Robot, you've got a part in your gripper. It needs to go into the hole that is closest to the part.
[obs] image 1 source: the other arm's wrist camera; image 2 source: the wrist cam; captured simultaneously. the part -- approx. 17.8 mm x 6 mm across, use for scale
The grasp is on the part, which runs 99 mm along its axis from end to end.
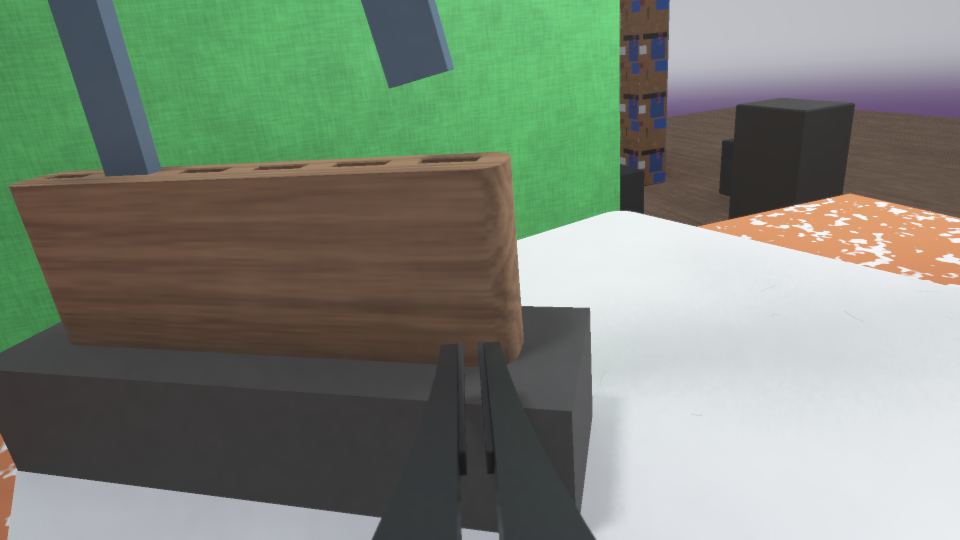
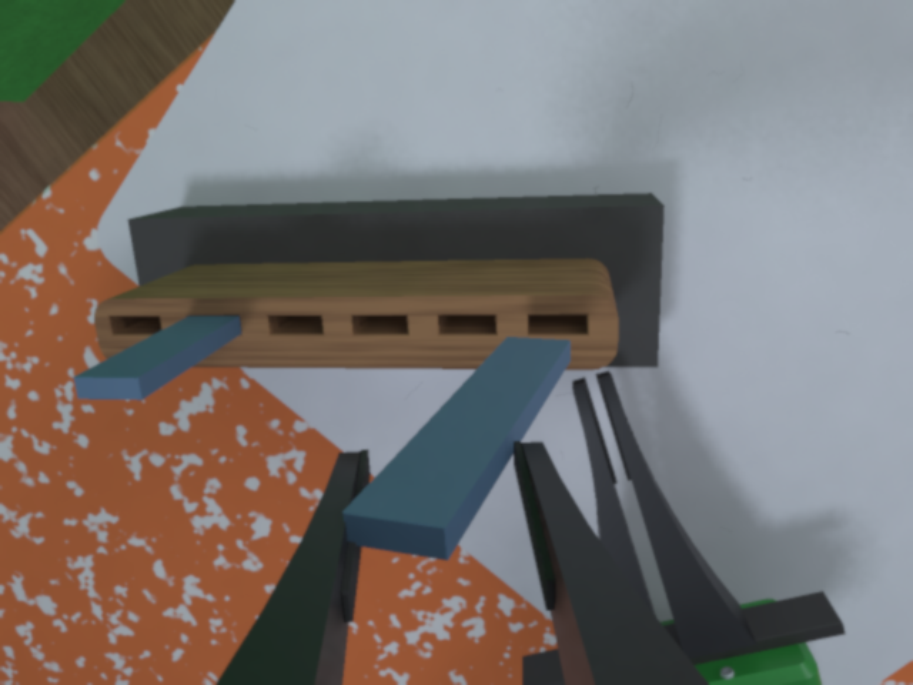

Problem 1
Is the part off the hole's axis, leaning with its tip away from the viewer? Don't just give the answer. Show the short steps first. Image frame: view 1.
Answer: If it were straight, the part would be seen about 87° from end-on
It's seen about 90° from end-on
Its rear end leans 90 - 87 = 3° away from the viewer, so its tip points toward the viewer
So: no
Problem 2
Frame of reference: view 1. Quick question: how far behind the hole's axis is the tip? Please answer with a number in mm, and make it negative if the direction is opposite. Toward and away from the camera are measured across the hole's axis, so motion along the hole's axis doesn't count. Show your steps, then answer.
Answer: View 1: tip at (421, 79), hole at (447, 159)
View 2: tip at (538, 348), hole at (557, 324)
Let g be the gap along the axis, d the offset away from view 1's camera, and s the offset to the right in view 1
s ≈ -4.6 mm
In view 1 it looks 22.4 mm out along the axis: 0.98 g + 0.18 d = 22.4
In view 2 it looks 6.8 mm out along the axis: 0.27 g - 0.89 d - 0.38 s = 6.8
Solving: g = 22.6 mm, d = 1.2 mm
So: 1.2
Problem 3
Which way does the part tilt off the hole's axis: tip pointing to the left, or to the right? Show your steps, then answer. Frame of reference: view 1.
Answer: Tip at (421, 79)
10 mm back along its center line: (410, 41)
If it were straight, that would be at (417, 40)
The difference has a component of 6.8 px to the left
At about 3.73 px/mm, that's 6.8 / 3.73 = 1.8 mm
Its rear end leans asin(1.8 / 10) = 10° that way, so its tip points to the right
So: right
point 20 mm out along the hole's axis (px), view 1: (439, 87)
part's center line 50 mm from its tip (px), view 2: (485, 417)
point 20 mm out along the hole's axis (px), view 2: (556, 343)
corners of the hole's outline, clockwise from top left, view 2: (527, 315), (587, 314), (587, 334), (527, 334)
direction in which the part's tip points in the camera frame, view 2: [0.33, -0.30, 0.89]
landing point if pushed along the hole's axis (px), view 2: (541, 326)
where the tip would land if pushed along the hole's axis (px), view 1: (431, 160)
